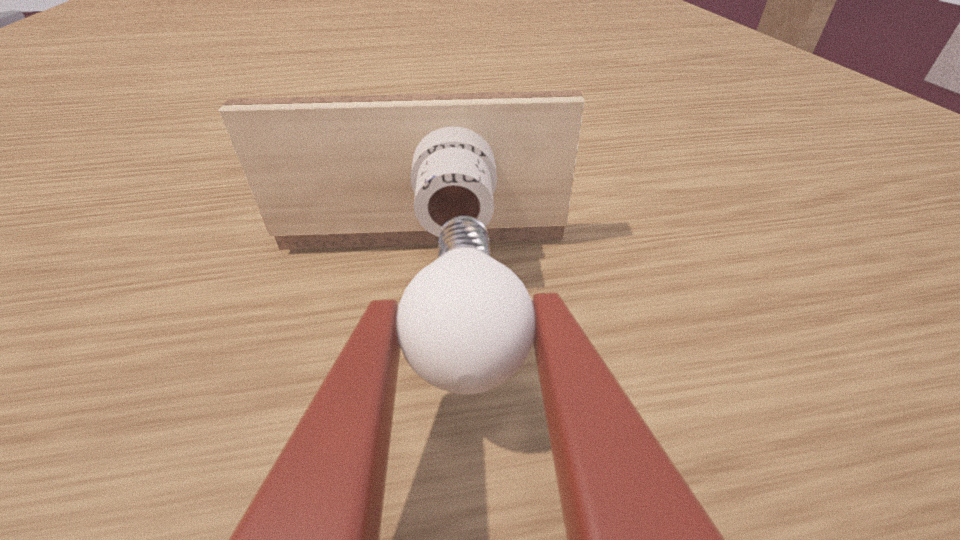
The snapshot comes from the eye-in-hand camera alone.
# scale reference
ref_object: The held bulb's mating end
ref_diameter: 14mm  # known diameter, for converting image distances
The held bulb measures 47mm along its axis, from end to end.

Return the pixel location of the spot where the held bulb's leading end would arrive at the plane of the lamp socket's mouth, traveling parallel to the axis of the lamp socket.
(463, 214)
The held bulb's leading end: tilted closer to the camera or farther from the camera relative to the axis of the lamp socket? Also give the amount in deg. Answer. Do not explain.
0°
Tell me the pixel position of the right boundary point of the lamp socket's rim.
(480, 207)
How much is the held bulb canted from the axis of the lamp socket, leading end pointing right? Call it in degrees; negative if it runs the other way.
0
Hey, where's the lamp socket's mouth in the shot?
(454, 208)
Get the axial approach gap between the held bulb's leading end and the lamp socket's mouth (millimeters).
9.9
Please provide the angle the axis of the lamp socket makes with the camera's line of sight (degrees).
34
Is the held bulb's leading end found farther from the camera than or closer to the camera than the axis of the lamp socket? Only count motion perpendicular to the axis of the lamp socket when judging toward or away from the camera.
farther
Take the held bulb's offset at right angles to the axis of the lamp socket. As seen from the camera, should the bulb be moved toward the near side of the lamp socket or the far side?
near
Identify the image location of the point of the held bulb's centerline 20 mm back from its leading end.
(465, 285)
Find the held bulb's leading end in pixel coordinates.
(463, 235)
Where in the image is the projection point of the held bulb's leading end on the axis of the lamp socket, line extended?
(454, 228)
